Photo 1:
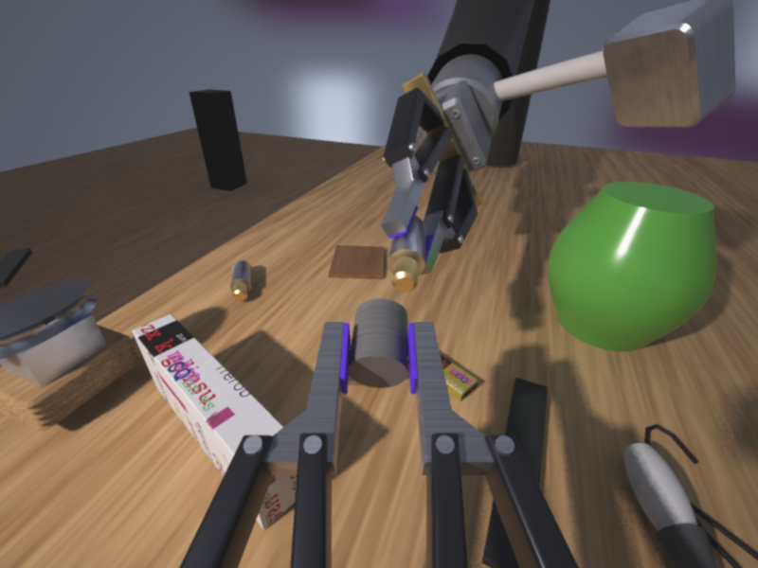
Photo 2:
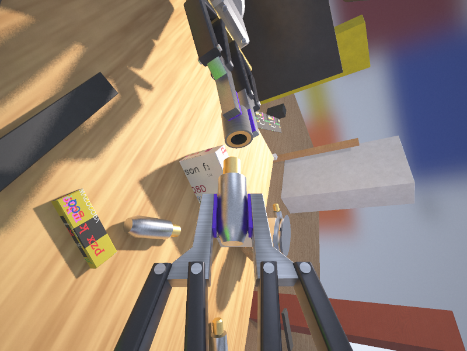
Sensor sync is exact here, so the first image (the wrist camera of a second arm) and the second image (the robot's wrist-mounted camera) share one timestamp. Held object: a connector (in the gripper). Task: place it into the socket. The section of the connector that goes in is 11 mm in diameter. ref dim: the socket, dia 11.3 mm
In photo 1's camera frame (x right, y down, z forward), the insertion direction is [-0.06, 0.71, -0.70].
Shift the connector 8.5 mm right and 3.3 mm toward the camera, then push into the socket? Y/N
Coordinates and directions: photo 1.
No. That move goes the wrong way. Swing the connector's rear end 3° left and 6° toward the camera, pivoting on its tip. Move the connector 8.5 mm left and 3.3 mm toward the camera. Then push it straight in.
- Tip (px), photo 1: (404, 284)
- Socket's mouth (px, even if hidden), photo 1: (381, 316)
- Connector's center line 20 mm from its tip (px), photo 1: (406, 256)
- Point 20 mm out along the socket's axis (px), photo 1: (383, 278)
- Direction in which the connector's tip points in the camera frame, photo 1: [-0.11, 0.63, -0.77]
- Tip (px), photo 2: (232, 160)
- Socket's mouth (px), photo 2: (238, 139)
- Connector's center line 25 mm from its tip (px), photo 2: (232, 196)
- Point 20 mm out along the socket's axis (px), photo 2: (243, 163)
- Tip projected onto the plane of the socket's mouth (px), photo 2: (228, 135)
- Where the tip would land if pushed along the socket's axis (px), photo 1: (403, 322)
